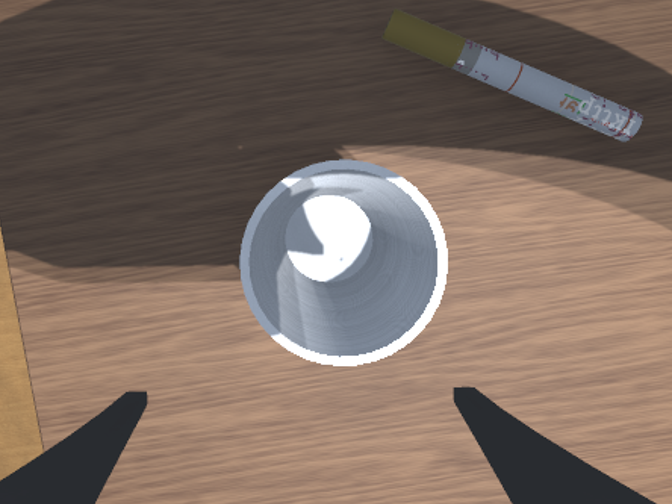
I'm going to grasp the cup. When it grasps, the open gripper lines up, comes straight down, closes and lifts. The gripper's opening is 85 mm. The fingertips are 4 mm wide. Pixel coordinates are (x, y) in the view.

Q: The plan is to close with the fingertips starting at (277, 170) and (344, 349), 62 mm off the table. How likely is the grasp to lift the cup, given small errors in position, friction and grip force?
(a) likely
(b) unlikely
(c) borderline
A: a
